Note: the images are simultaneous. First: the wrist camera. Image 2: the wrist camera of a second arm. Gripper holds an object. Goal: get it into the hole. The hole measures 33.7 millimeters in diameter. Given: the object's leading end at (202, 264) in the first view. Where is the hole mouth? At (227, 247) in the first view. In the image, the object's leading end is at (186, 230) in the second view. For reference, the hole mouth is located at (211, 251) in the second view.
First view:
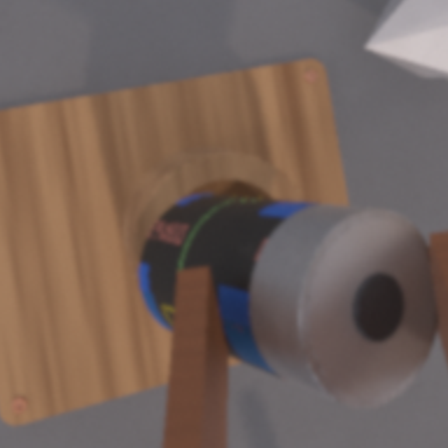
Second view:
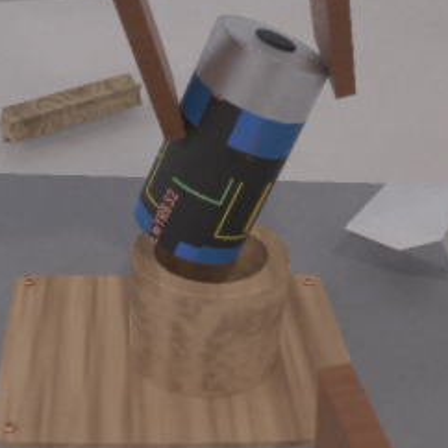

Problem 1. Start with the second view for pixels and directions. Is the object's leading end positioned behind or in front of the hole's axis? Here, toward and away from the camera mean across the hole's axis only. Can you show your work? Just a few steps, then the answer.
The second view: leading end at (186, 230), hole at (211, 251)
The first view: leading end at (202, 264), hole at (227, 247)
Let g be the gap along the axis, d the offset away from the second view's camera, and s the offset to the right in the second view
s ≈ -7.6 mm
In the second view it looks 5.6 mm out along the axis: 0.85 g + 0.52 d + 0.01 s = 5.6
In the first view it looks -1.8 mm out along the axis: 0.26 g - 0.69 d + 0.68 s = -1.8
Solving: g = 7.9 mm, d = -1.9 mm
=> In front

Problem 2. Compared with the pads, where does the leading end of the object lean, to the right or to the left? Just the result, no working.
Left

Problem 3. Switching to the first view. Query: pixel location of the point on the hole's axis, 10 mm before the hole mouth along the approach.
(235, 254)

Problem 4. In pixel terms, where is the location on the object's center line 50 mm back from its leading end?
(336, 296)

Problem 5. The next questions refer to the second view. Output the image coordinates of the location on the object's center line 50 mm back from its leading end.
(257, 78)

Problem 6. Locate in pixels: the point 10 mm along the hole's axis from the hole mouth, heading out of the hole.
(213, 222)

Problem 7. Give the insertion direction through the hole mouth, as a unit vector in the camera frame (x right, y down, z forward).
[0.01, 0.89, 0.45]

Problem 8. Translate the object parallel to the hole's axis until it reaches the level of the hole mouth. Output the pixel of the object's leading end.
(184, 253)

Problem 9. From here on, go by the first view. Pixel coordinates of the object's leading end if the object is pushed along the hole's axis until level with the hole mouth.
(197, 258)

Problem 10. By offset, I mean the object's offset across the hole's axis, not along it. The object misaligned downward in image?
Yes

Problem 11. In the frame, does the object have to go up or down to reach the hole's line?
It has to go up in the frame.

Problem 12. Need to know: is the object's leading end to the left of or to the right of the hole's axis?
Left

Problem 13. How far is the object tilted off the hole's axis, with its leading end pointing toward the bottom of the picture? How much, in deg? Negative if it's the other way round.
3
